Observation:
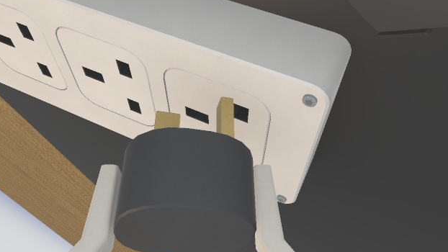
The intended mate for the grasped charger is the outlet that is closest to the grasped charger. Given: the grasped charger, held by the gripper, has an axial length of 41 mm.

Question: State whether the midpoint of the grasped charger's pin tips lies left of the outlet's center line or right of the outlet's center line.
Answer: left

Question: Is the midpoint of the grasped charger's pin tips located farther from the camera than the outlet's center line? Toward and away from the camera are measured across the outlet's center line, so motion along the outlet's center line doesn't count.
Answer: no

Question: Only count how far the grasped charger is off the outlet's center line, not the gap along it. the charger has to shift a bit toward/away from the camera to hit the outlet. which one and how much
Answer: away, 6.0 mm

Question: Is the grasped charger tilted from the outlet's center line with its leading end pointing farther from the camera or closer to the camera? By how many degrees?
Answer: farther, 9°

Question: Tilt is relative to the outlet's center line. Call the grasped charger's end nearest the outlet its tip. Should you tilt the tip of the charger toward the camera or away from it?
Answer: toward

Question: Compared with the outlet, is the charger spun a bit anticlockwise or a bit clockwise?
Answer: clockwise

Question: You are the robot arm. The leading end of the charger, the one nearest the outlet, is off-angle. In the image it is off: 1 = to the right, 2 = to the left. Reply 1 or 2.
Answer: 2

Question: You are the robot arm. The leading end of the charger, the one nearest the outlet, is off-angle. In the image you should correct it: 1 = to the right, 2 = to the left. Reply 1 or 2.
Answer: 1

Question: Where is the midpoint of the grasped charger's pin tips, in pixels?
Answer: (189,117)

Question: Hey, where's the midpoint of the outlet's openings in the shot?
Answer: (215,122)

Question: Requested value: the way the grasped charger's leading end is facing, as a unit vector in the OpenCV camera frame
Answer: [0.01, -0.82, 0.57]

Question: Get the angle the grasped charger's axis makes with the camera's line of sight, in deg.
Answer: 54°

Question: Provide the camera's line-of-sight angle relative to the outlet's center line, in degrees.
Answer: 59°

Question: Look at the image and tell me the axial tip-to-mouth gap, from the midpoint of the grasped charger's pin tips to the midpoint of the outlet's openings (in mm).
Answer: 7.6 mm

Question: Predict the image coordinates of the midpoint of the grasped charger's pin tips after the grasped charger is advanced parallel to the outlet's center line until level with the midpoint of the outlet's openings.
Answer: (199,102)
